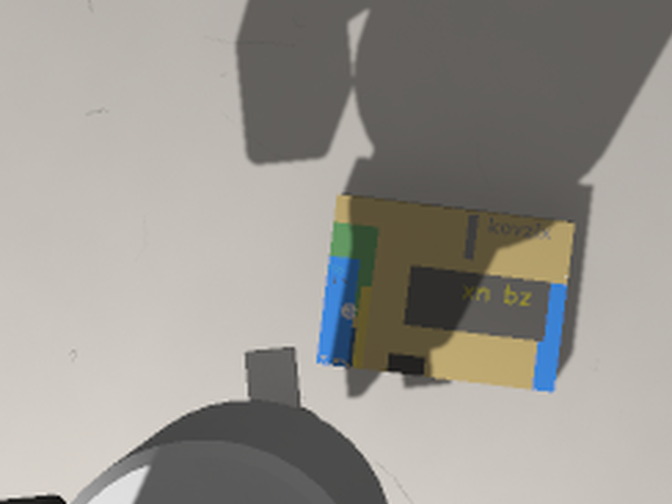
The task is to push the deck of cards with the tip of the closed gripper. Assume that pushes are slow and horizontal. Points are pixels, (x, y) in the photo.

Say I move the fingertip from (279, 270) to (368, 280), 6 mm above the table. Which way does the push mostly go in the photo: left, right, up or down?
right

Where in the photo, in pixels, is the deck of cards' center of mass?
(446, 291)

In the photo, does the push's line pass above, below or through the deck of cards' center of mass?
Through it

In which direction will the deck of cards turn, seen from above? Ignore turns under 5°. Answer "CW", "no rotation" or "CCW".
no rotation
